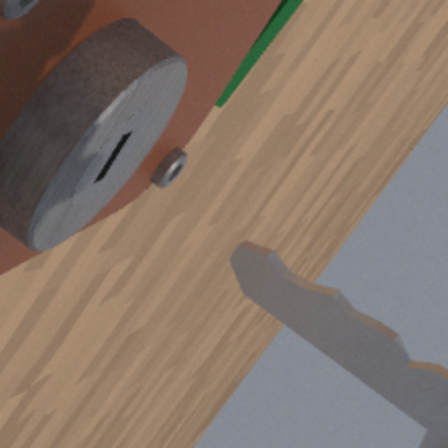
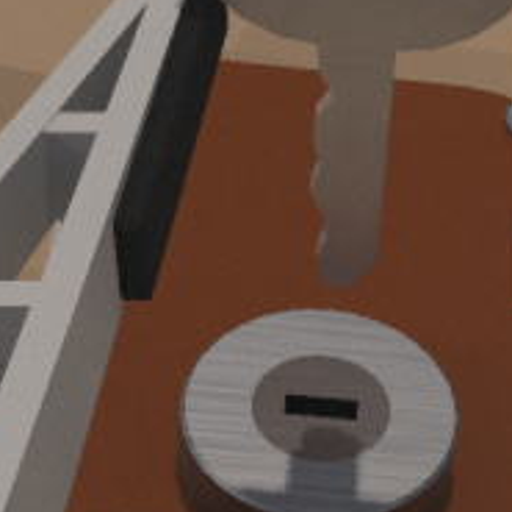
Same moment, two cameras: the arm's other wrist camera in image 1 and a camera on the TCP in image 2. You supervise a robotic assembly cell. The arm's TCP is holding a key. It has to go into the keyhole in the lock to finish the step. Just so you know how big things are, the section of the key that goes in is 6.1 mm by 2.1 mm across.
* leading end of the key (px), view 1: (237, 249)
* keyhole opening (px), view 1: (112, 157)
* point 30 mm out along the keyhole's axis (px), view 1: (354, 345)
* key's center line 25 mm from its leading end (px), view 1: (438, 399)
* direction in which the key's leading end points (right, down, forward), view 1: [-0.80, -0.60, -0.07]
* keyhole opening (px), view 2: (321, 407)
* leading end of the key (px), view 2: (337, 278)
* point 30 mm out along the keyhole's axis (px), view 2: (353, 148)
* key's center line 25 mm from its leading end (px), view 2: (356, 44)
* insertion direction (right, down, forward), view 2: [-0.15, 0.77, 0.62]
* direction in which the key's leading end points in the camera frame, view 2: [-0.12, 0.77, 0.63]
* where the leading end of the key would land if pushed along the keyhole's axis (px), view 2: (321, 401)
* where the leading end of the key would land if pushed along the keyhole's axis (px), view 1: (115, 155)
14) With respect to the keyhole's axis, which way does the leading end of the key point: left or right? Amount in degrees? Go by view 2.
right, 2°
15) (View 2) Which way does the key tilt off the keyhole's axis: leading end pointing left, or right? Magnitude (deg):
right, 2°
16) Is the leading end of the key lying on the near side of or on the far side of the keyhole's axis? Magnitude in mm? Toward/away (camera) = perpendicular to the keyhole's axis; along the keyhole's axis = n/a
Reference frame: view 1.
far side, 1 mm
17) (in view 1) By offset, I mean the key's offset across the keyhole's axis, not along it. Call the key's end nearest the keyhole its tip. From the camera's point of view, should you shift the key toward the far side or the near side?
The near side
